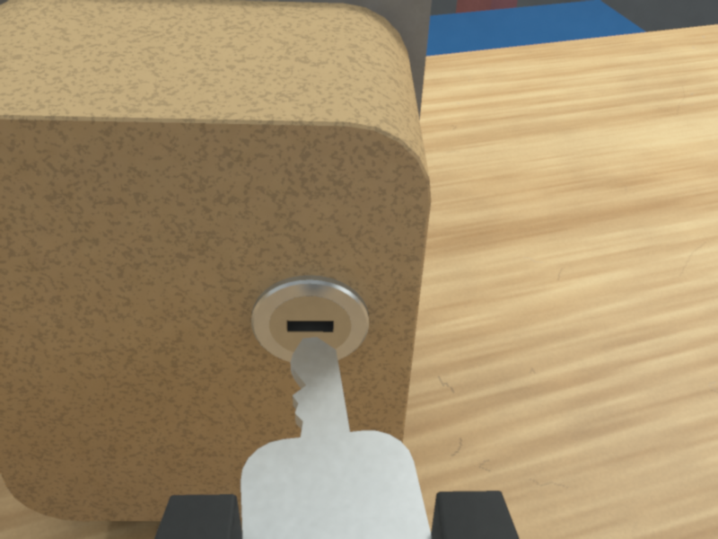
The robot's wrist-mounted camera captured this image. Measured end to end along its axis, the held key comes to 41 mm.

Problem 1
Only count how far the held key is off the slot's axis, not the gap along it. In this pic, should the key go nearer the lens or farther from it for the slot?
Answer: Farther

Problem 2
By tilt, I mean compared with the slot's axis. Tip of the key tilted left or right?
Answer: Left
